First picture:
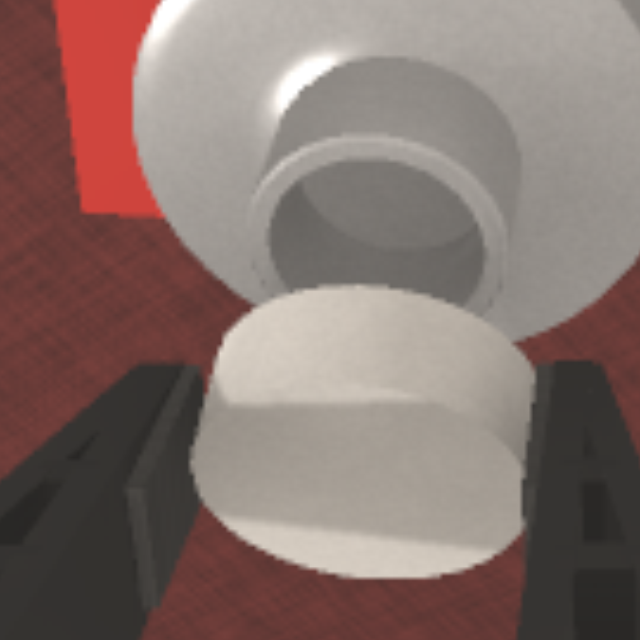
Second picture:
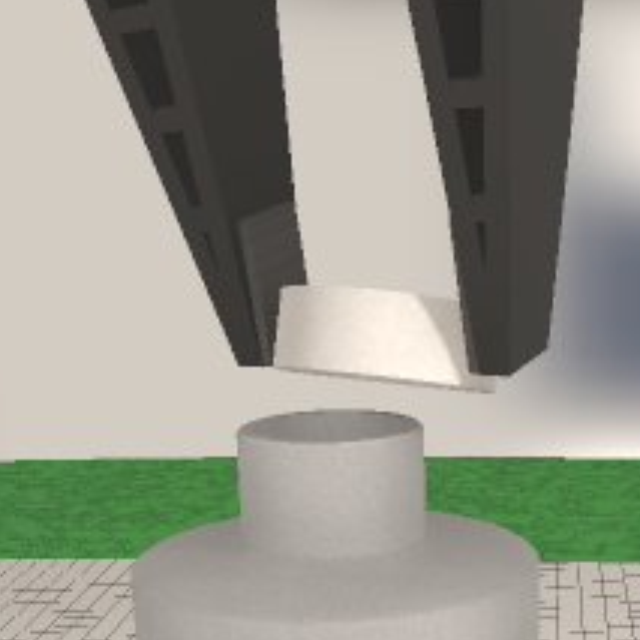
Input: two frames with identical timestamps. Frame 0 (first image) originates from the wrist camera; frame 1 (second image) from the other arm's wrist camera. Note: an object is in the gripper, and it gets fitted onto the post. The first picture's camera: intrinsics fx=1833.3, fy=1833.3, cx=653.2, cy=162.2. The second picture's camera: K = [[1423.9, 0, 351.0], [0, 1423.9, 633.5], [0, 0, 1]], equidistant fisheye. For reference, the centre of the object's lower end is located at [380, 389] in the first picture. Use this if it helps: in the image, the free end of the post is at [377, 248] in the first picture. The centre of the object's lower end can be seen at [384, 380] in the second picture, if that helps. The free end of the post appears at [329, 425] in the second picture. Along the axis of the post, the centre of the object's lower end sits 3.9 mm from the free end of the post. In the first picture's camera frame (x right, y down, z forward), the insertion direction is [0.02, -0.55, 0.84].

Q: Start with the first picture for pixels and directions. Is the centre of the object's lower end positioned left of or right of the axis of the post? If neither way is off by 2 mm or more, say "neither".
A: Right
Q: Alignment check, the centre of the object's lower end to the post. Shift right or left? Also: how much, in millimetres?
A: Left, 3.3 mm
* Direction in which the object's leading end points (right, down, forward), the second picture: [-0.11, 0.98, 0.16]
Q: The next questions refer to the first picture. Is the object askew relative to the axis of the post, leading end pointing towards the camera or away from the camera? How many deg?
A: Towards, 12°
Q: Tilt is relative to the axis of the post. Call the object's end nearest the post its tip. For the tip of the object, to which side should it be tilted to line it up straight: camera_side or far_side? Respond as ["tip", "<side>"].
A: ["tip", "far_side"]
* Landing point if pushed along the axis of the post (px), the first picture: [386, 362]
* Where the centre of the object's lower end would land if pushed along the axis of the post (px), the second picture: [384, 409]
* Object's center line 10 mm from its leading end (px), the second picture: [392, 308]
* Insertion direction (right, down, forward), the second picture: [0.03, 0.95, 0.32]
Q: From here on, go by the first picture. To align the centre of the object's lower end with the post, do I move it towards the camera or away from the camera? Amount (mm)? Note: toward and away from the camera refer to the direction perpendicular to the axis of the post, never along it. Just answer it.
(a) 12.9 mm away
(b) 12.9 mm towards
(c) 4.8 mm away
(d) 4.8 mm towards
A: b
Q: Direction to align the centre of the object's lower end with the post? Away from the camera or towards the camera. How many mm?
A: Towards, 12.9 mm
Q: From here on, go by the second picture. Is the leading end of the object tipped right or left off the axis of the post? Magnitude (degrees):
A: Left, 8°
